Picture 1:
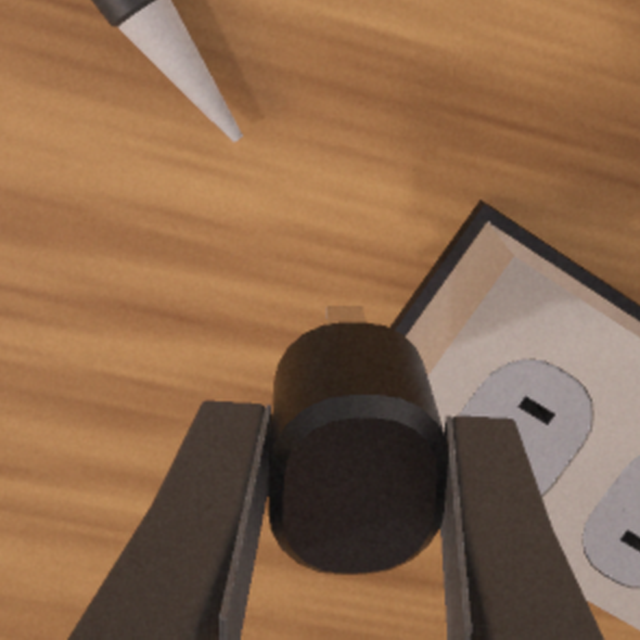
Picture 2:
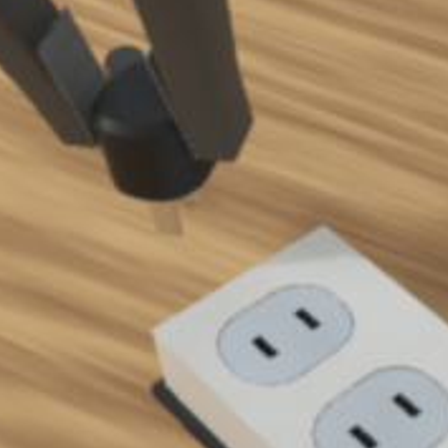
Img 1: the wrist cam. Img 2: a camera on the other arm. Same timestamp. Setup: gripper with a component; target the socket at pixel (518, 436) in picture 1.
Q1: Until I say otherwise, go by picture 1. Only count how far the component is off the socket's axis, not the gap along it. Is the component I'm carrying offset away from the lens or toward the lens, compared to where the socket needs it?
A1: It's offset toward the lens.
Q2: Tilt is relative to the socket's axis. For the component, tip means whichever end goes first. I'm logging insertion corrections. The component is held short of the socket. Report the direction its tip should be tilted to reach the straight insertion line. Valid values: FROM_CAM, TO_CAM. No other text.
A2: FROM_CAM
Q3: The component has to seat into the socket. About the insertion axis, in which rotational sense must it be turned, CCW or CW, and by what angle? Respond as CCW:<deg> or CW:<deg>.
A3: CW:32
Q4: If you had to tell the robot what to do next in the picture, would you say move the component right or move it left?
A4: I'd say move it right.
